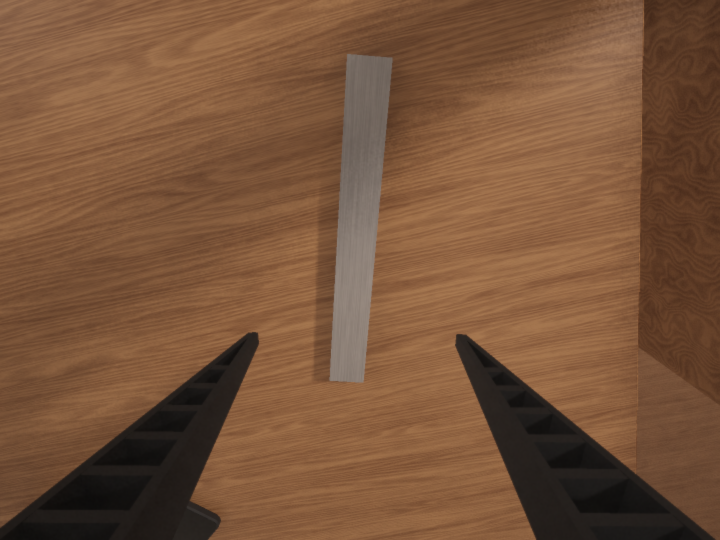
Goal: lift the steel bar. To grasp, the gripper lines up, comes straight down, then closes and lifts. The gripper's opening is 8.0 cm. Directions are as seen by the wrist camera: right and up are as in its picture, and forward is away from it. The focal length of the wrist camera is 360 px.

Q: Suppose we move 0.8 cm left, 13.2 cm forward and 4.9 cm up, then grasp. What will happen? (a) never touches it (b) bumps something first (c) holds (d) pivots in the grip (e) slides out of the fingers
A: c
